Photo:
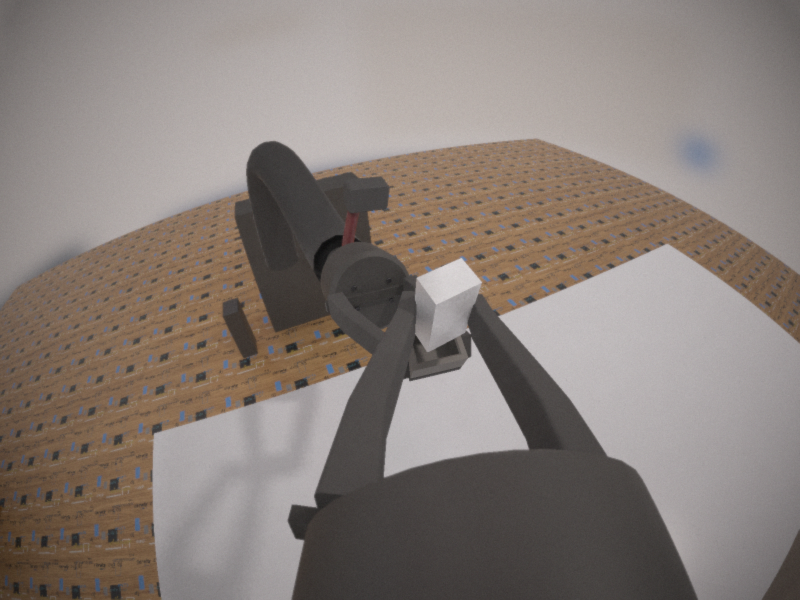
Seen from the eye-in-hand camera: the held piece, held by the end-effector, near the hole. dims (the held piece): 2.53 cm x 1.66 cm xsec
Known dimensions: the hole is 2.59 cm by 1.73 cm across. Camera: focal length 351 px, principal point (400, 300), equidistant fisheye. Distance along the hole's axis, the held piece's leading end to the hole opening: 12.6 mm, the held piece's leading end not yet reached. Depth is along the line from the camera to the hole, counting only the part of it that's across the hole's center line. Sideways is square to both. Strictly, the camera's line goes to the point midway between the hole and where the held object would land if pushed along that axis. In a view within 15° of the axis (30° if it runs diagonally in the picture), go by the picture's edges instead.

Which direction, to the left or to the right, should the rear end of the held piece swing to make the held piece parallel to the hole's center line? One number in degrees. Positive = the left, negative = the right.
-5

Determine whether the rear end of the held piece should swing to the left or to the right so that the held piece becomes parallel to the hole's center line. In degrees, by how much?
Right, 5 degrees

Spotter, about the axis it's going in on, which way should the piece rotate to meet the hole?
Clockwise

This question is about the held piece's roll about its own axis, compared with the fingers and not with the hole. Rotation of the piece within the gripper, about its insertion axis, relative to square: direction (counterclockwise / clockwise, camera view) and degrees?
counterclockwise, 31°

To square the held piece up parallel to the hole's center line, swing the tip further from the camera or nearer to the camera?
Further

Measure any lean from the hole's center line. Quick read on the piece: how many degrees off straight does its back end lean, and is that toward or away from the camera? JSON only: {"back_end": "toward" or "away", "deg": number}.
{"back_end": "away", "deg": 3}

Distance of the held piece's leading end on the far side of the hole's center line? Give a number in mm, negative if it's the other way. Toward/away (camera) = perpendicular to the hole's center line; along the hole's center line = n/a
3.0

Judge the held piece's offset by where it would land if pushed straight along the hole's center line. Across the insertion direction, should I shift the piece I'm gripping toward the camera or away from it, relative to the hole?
I should shift it toward the camera.
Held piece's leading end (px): (438, 331)
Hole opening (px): (435, 344)
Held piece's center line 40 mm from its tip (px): (447, 290)
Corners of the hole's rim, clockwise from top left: (410, 336), (451, 327), (459, 353), (418, 362)
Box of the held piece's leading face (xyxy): [412, 311, 464, 352]
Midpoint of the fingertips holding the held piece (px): (441, 307)
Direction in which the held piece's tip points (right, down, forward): [-0.01, 0.56, 0.83]
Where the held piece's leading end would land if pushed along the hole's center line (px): (435, 339)
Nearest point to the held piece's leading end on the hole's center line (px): (438, 336)
